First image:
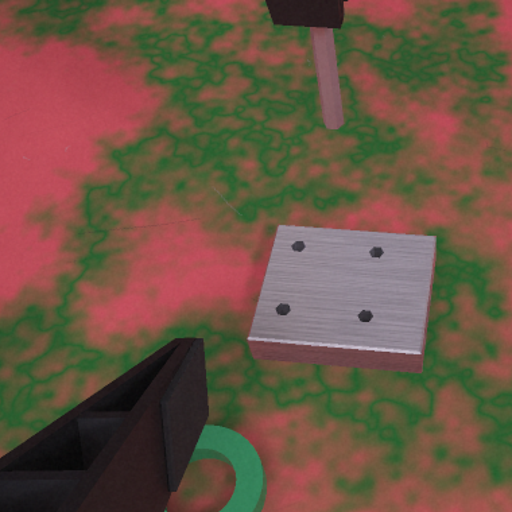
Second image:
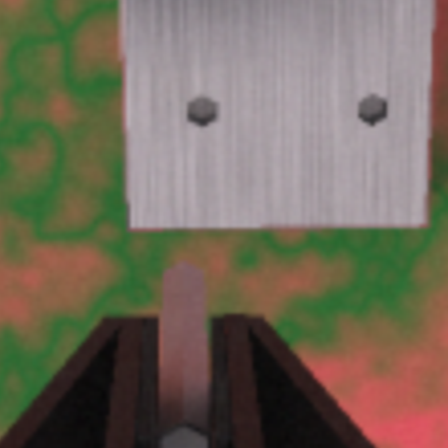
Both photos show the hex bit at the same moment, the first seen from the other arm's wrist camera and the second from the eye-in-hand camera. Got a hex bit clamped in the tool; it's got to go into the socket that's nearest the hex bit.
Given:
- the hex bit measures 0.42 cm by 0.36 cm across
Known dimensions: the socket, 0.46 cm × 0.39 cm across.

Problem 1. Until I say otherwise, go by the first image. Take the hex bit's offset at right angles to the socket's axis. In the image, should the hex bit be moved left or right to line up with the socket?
Right

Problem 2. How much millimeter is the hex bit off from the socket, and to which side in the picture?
1.5 mm to the left

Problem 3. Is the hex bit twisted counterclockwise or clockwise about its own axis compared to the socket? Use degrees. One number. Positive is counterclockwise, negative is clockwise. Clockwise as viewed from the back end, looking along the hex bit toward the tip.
-1

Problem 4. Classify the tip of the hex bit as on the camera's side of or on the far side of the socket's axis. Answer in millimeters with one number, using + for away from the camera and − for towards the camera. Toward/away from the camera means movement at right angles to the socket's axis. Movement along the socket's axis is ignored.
-2.2

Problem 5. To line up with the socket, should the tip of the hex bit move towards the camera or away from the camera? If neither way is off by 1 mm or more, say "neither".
Away

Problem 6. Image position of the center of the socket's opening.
x=365, y=316

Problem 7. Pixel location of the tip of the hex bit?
x=333, y=123

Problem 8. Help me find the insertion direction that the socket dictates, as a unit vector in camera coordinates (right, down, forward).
[0.02, 0.55, 0.83]

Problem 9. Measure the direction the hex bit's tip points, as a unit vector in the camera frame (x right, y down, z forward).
[0.02, 0.55, 0.83]

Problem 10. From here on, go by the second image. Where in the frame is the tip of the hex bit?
x=183, y=281

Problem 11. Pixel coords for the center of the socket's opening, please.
x=202, y=111

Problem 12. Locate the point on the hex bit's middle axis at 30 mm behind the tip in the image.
x=184, y=418

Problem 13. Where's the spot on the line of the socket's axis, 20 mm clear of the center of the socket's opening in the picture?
x=204, y=147

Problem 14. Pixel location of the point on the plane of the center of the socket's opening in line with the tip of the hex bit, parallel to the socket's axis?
x=183, y=104

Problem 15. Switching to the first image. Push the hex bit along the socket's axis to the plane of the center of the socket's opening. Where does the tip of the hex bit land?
x=360, y=323

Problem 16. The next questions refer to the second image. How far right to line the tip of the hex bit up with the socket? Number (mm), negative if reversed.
2.6
